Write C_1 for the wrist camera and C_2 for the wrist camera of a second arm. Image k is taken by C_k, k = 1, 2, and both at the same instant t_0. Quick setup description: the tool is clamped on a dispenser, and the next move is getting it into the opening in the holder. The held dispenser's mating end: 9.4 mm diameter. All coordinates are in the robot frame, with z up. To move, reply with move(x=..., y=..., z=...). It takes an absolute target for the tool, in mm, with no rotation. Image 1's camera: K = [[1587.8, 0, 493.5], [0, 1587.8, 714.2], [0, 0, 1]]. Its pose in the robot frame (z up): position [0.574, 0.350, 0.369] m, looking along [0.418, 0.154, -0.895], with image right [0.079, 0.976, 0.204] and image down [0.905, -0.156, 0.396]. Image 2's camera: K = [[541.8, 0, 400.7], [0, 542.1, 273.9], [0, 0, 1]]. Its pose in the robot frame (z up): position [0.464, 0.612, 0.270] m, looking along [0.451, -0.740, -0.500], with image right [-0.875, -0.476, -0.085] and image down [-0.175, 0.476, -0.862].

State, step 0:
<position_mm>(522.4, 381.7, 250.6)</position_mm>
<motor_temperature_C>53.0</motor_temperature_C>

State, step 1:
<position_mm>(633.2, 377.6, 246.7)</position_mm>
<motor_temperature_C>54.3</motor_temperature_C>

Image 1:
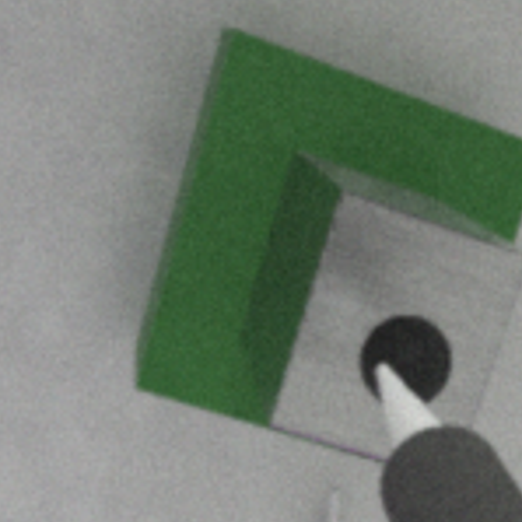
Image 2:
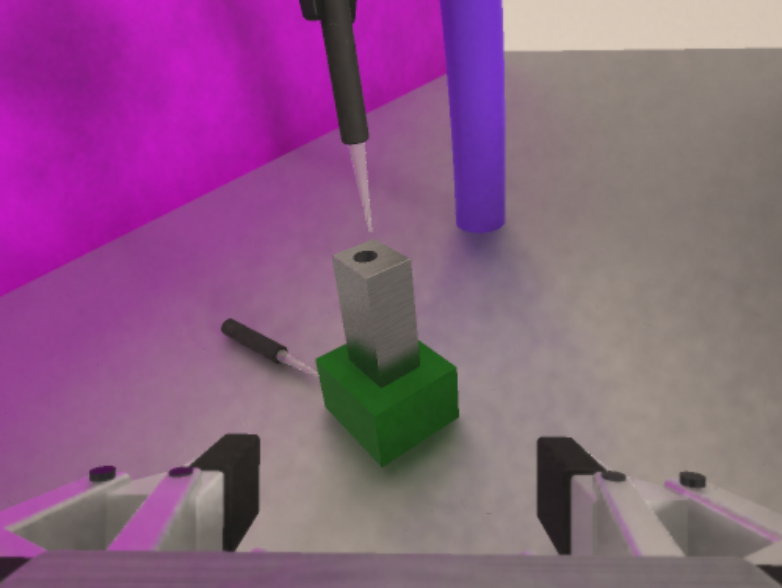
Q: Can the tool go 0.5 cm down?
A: move(x=633.2, y=377.6, z=241.7)
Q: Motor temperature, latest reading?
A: 54.3 C
